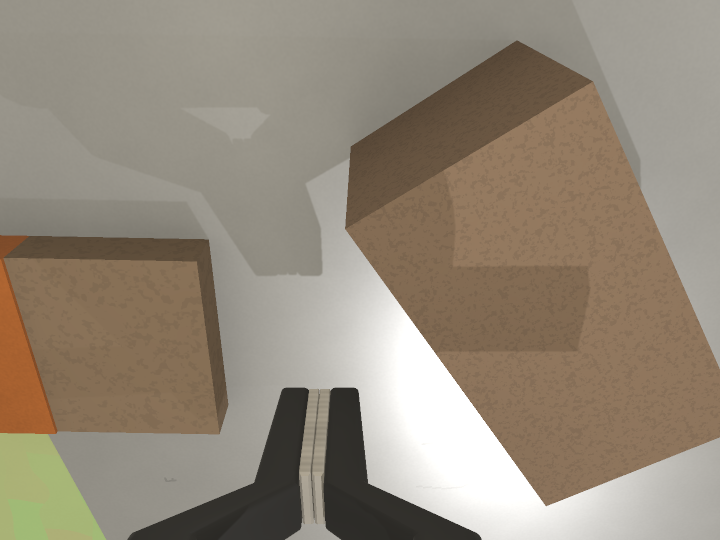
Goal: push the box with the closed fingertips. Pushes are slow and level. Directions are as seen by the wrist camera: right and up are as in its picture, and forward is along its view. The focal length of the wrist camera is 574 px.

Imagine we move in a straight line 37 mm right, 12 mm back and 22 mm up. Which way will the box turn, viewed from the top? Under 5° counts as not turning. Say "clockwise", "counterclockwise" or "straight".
straight
